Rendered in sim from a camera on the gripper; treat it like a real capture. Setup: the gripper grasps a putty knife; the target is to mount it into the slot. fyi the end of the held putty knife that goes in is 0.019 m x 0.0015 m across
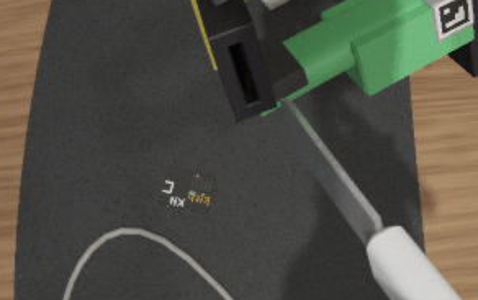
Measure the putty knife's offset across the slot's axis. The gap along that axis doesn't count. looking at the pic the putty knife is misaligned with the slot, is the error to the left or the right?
to the right
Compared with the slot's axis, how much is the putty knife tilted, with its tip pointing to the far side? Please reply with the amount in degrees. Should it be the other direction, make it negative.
-1
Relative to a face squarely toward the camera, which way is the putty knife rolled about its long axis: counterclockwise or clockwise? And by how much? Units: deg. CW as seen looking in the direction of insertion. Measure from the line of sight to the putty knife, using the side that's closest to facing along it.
Clockwise, 14°
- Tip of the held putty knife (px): (284, 112)
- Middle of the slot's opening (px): (244, 75)
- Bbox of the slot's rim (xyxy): [228, 43, 259, 105]
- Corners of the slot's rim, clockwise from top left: (228, 47), (241, 43), (259, 101), (247, 105)
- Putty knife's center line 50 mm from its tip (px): (383, 246)
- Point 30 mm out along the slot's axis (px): (271, 143)
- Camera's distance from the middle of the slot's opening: 17.4 cm
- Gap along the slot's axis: 21 mm
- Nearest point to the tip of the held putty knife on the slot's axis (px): (262, 121)
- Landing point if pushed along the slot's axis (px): (264, 67)
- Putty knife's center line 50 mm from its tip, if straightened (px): (355, 260)
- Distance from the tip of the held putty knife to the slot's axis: 6 mm
